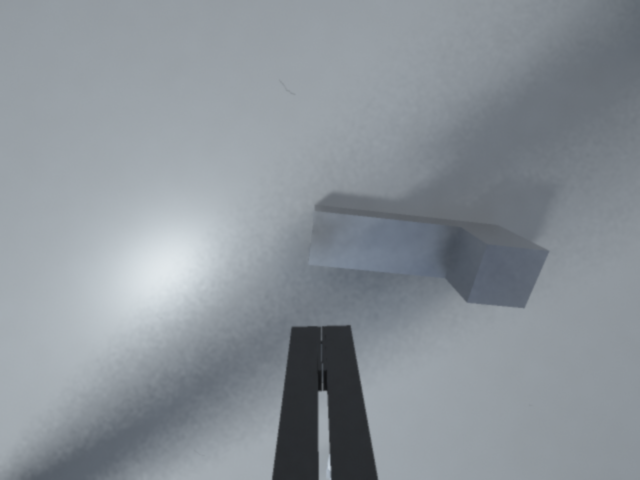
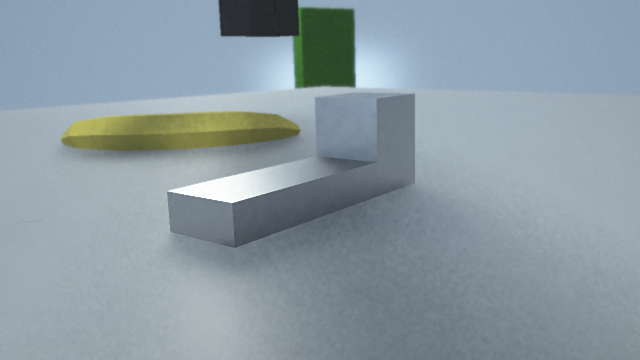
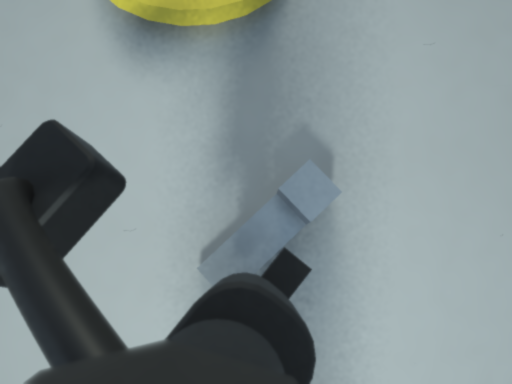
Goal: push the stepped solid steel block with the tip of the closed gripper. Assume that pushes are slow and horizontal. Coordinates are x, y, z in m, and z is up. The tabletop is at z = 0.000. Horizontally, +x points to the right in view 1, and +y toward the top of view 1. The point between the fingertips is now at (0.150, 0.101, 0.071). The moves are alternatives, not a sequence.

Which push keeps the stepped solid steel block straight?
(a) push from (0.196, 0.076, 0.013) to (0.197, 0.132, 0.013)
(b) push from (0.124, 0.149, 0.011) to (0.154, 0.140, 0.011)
(b)

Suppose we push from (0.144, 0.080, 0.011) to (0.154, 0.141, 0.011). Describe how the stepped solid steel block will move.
It slides, and turns clockwise by about 25° (seen from above).

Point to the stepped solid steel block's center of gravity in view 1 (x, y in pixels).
(431, 250)

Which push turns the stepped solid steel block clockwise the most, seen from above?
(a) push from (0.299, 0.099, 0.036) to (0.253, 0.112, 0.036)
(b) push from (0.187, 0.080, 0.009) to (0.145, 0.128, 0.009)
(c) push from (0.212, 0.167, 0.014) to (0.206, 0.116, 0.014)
(b)

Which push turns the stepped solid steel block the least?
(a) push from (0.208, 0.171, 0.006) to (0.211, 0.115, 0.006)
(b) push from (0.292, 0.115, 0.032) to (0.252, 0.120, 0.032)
(b)

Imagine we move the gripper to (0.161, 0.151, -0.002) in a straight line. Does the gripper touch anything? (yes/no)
yes

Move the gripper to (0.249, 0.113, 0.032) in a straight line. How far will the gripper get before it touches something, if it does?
About 0.076 m
